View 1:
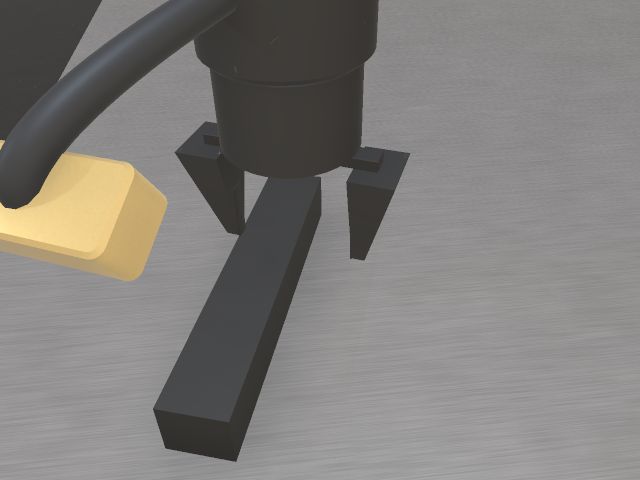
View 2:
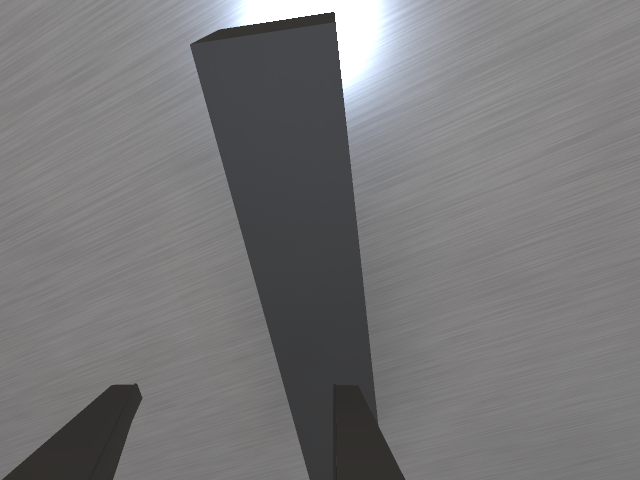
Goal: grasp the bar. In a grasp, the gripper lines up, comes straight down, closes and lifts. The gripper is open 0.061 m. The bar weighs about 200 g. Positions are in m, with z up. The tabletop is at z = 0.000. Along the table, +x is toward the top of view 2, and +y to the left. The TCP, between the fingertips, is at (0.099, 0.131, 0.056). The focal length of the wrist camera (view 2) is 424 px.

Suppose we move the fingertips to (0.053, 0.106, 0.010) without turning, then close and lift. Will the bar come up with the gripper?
Yes

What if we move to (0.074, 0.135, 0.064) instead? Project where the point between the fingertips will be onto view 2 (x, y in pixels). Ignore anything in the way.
(227, 461)

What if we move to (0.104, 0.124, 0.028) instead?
(267, 317)

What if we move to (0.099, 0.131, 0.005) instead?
(258, 289)

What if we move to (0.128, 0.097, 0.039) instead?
(346, 288)
